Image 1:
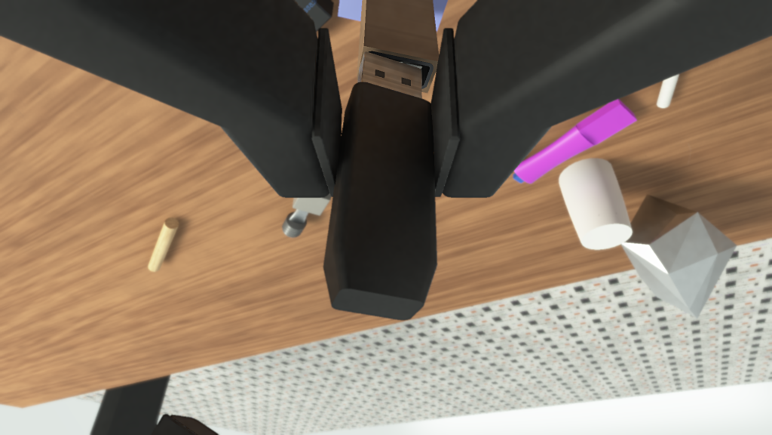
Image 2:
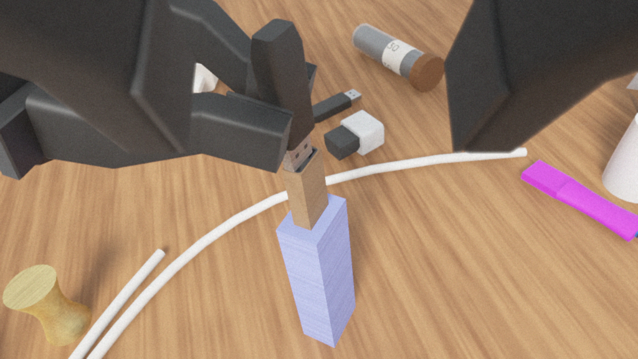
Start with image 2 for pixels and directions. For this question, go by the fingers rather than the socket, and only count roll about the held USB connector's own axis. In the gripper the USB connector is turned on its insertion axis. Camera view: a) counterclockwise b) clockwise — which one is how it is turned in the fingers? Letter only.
b
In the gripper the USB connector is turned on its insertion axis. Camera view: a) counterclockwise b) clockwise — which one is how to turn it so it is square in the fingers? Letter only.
a
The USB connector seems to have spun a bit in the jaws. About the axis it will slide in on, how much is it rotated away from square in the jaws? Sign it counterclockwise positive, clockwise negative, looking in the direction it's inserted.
-18°
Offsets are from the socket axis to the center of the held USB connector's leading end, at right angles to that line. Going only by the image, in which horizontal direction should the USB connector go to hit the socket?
Rightward
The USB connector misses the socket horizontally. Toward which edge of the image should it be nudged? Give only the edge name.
right
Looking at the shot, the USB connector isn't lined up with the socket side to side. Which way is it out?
Left
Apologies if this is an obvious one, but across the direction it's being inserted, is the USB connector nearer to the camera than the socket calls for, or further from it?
nearer
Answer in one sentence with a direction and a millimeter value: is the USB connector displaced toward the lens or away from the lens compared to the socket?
It is displaced 1.0 mm toward the lens.
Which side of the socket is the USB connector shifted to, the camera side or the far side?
The camera side, 1.0 mm.
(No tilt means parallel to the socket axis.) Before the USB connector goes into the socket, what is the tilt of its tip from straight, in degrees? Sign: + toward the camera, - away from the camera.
-2°
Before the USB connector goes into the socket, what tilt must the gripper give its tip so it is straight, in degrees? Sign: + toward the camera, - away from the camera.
+2°
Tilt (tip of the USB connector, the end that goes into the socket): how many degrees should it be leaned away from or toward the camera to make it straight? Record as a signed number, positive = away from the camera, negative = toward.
-2°
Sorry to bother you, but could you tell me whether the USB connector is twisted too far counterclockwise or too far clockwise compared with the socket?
Clockwise
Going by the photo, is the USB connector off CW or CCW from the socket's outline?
It's off 5° CW.
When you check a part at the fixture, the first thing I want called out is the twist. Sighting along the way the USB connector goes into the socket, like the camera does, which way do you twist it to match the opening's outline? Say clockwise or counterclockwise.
counterclockwise
